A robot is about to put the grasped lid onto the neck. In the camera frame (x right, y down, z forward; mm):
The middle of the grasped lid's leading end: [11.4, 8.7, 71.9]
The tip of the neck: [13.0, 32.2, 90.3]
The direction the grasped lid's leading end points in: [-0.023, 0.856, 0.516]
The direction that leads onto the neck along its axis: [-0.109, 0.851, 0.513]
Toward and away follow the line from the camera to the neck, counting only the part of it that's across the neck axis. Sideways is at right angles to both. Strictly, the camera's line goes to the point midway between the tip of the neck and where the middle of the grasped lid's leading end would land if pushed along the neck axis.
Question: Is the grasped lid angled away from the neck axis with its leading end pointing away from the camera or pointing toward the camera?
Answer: Away
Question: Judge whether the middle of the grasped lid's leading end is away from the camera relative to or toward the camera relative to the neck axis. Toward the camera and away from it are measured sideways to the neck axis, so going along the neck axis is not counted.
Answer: Toward
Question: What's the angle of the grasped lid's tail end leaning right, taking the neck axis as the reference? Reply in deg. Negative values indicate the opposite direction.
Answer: -5
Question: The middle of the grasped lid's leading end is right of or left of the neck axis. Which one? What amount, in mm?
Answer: 3.5 mm left
